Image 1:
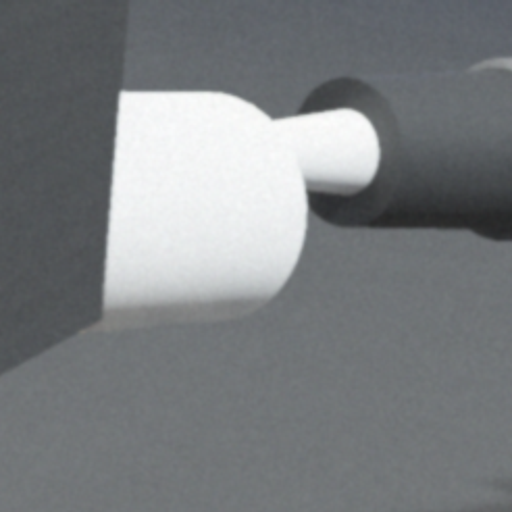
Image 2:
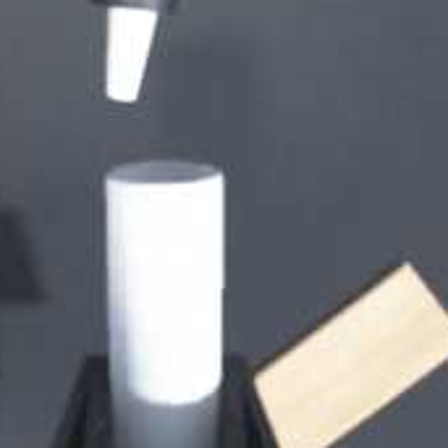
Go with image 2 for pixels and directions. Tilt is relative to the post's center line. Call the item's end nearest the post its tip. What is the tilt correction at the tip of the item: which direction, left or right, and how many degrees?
Right, 9°
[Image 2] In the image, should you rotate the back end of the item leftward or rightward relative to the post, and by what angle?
Leftward, 9°
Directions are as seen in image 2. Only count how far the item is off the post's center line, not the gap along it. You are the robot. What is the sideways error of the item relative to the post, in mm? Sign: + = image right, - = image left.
+6.5 mm
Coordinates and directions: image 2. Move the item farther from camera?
No
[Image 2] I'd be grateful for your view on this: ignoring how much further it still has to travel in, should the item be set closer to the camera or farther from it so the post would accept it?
closer
